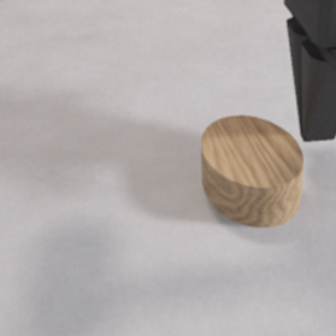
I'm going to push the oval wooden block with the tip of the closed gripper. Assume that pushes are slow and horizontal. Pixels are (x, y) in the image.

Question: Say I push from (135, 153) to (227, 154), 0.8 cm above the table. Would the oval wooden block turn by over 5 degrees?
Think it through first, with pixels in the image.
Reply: In the image, it goes mostly right.
The center of mass is at (250, 167). Projected to the push's height, it's at (250, 173).
The push's line passes above the center of mass.
Pushing right, above the center of mass, turns it clockwise.
Answer: Yes.
